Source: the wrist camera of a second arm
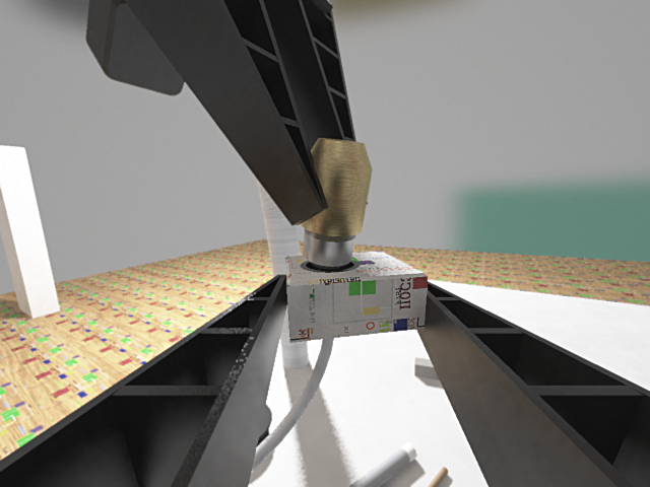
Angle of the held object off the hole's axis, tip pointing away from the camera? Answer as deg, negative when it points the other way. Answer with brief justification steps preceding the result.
If it were straight, the held object would be seen about 77° from end-on
It's seen about 63° from end-on
Its rear end leans 77 - 63 = 14° toward the camera, so its tip points away from the camera
Final answer: 14
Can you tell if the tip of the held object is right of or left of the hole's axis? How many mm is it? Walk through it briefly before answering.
Tip at (326, 261), hole at (329, 264)
Gap along the axis ≈ 1.8 mm
Pushed straight in, it lands at (326, 266)
Its miss has a component of 3.3 px left
Scale that way ≈ 2.75 px/mm
Offset = 3.3 / 2.75 = 1.2 mm
Final answer: left, 1.2 mm
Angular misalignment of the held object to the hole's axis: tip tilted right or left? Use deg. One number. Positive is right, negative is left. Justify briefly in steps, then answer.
Tip at (326, 261)
30 mm back along its center line: (336, 176)
If it were straight, that would be at (324, 175)
The difference has a component of 11.9 px right
At about 3.06 px/mm, that's 11.9 / 3.06 = 3.9 mm
Its rear end leans asin(3.9 / 30) = 7° that way, so its tip points left
Final answer: -7
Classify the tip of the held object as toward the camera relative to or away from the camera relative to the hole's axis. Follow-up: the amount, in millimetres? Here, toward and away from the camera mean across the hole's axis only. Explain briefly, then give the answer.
Tip at (326, 261), hole at (329, 264)
Gap along the axis ≈ 1.8 mm
Pushed straight in, it lands at (326, 266)
Its miss has a component of 1.4 px toward the camera
Scale that way ≈ 0.68 px/mm
Offset = 1.4 / 0.68 = 2.1 mm
Final answer: toward, 2.1 mm
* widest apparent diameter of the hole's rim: 49 px
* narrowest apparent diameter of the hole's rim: 12 px
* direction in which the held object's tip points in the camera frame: [-0.11, 0.91, 0.40]
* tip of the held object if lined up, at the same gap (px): (329, 259)
